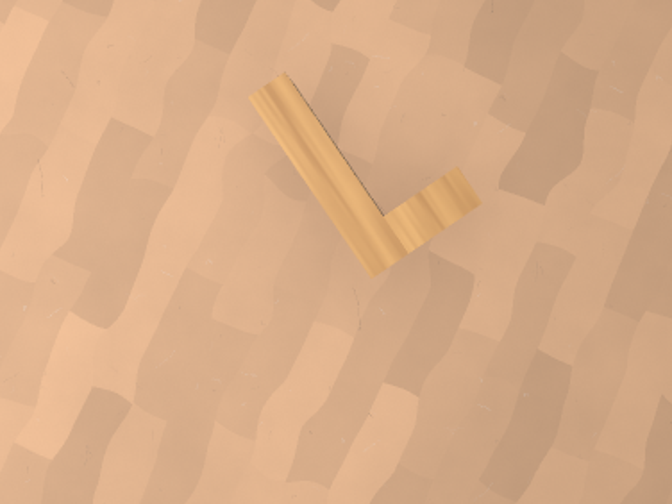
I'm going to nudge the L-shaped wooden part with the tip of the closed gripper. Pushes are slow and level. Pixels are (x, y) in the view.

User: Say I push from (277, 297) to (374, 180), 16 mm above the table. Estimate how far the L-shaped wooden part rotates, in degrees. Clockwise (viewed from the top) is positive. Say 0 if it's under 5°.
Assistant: -22
